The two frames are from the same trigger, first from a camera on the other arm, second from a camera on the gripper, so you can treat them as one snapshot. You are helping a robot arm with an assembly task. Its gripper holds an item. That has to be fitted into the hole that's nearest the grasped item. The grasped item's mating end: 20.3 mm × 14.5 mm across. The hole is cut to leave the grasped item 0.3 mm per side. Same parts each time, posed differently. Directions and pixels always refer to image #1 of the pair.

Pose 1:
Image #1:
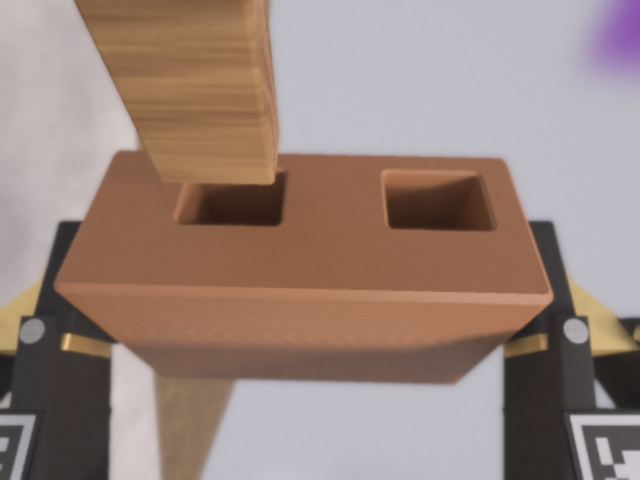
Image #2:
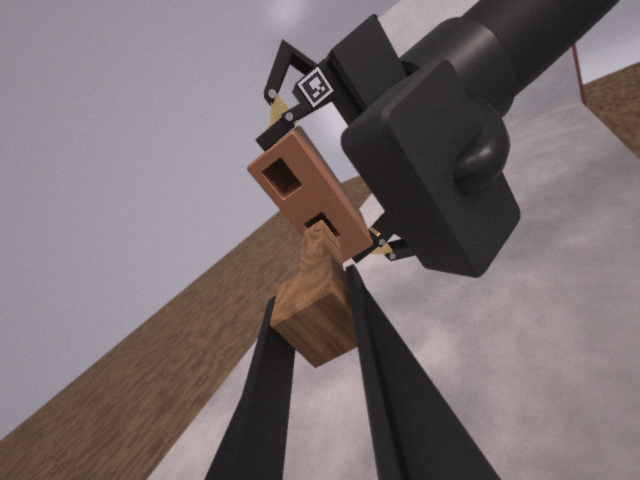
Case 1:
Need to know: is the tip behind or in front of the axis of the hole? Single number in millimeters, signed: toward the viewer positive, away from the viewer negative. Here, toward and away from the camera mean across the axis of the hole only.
-0.2
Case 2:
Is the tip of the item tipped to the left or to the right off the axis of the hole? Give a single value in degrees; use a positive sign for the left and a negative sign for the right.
0
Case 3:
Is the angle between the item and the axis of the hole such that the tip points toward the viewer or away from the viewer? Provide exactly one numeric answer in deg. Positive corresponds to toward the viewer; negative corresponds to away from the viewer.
0
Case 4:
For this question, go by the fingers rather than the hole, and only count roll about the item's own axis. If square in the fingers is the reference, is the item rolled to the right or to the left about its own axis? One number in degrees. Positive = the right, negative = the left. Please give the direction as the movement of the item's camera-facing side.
10
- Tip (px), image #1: (224, 159)
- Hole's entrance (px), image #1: (233, 194)
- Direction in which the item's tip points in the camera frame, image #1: [-0.01, 0.56, 0.83]
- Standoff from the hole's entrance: 9.8 mm

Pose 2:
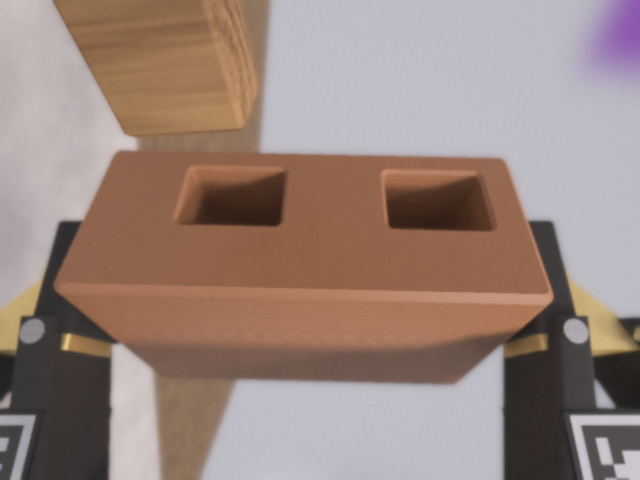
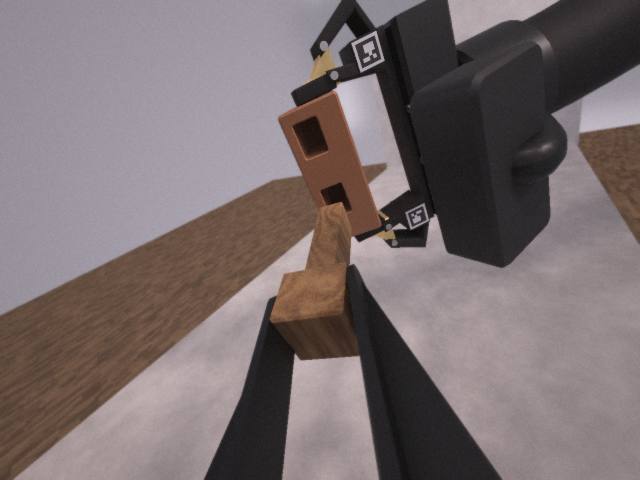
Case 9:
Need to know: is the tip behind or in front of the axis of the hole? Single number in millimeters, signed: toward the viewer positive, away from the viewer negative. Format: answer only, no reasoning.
-2.9
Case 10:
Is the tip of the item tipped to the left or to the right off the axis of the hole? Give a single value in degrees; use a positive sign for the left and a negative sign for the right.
-3
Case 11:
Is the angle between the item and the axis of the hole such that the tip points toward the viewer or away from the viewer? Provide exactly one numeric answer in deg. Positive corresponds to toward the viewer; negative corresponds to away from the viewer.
11
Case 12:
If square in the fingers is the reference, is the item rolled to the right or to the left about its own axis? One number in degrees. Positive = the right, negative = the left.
-5
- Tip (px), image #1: (197, 115)
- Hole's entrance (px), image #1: (233, 194)
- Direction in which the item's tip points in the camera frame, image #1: [0.11, 0.68, 0.72]
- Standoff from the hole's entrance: 18.3 mm

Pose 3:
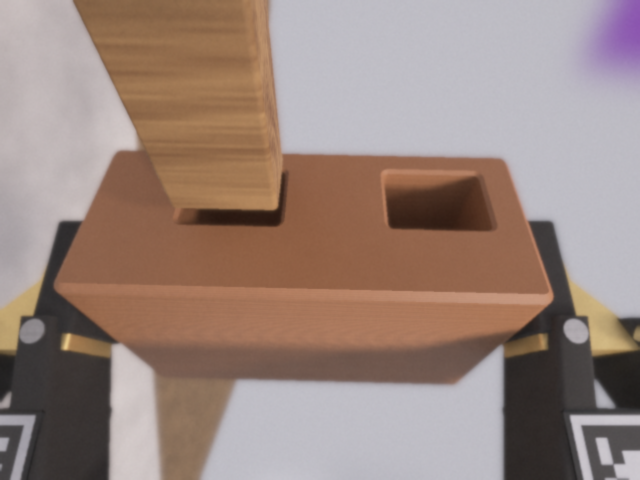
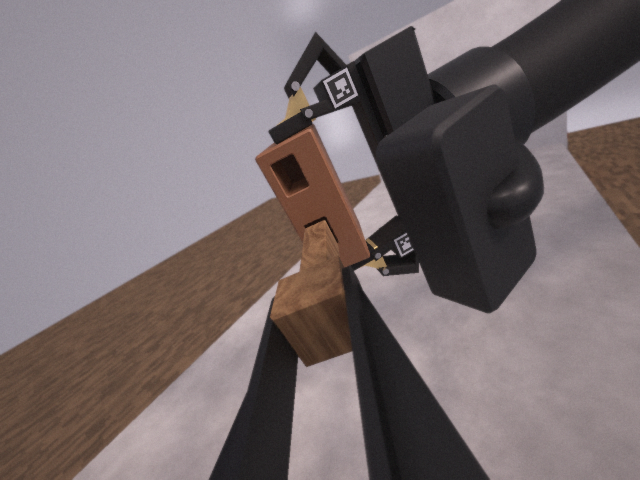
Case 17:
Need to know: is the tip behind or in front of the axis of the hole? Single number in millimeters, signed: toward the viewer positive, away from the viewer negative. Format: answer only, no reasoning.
0.0
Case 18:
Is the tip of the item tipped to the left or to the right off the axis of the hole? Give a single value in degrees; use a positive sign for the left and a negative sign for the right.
0
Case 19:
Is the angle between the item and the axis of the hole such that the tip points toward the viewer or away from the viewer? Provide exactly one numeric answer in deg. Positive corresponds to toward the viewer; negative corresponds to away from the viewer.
0
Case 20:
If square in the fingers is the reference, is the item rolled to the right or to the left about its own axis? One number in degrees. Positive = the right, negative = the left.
0
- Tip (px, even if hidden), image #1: (230, 184)
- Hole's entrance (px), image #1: (233, 194)
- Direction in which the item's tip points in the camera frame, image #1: [-0.01, 0.56, 0.83]
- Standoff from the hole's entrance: 3.0 mm
